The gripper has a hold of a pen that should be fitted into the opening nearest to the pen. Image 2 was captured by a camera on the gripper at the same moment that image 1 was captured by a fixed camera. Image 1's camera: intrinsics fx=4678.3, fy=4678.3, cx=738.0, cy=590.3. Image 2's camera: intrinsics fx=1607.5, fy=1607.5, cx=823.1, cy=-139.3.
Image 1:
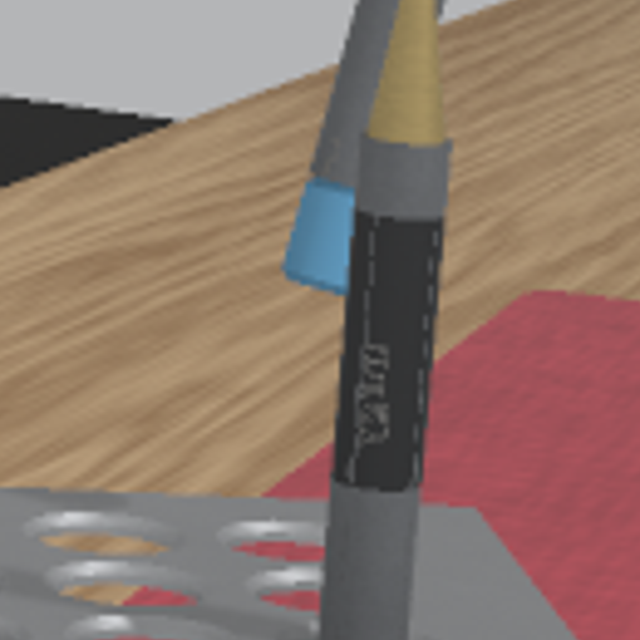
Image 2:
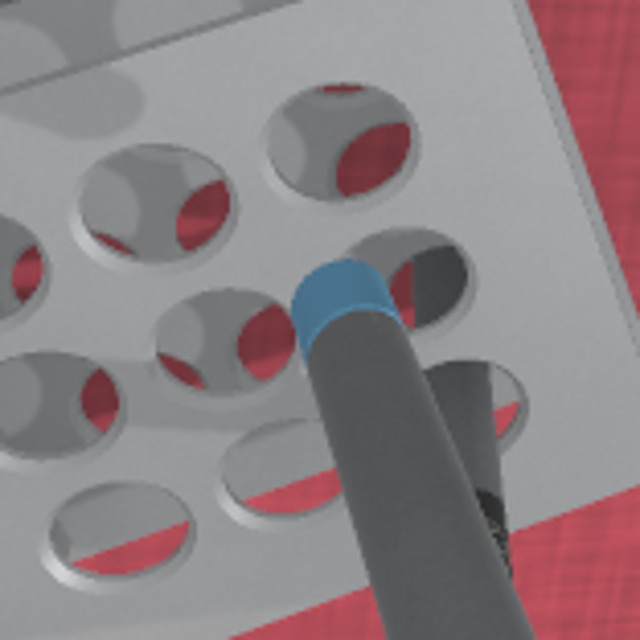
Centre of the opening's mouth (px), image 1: (297, 541)
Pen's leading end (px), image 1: (319, 288)
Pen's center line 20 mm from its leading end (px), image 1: (370, 109)
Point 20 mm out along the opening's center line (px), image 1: (312, 361)
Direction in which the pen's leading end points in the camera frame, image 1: [-0.28, 0.96, 0.08]
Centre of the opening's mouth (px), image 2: (340, 149)
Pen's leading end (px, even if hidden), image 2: (338, 298)
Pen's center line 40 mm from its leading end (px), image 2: (424, 537)
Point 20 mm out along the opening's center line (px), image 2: (339, 256)
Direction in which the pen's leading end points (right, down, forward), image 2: [-0.43, -0.21, 0.88]
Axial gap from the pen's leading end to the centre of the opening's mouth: 27.9 mm
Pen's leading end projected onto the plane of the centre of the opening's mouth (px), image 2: (340, 143)
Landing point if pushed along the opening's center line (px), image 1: (299, 539)
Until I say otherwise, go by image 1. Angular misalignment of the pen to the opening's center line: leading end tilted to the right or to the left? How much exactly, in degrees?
Left, 11 degrees
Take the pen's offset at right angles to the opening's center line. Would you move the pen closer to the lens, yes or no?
Yes
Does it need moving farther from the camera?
No.
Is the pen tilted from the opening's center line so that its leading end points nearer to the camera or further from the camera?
Nearer
